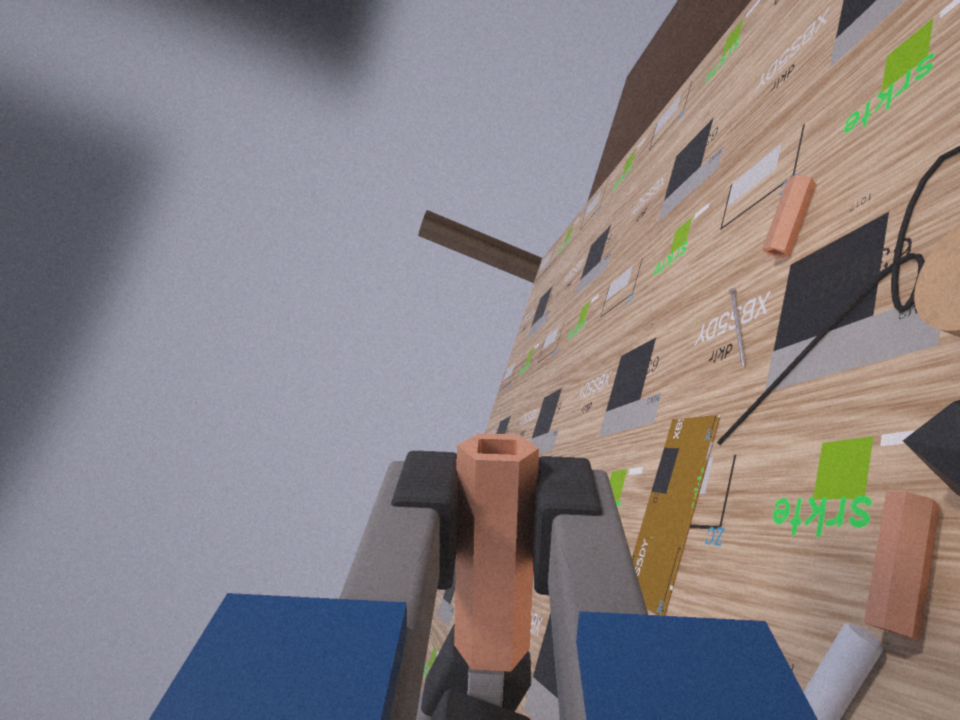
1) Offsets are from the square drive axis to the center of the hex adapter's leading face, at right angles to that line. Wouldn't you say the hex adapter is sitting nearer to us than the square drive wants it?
No
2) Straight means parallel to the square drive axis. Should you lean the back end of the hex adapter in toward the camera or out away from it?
toward
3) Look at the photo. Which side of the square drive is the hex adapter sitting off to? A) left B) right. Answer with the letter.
B
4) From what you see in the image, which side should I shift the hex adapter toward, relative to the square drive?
The left
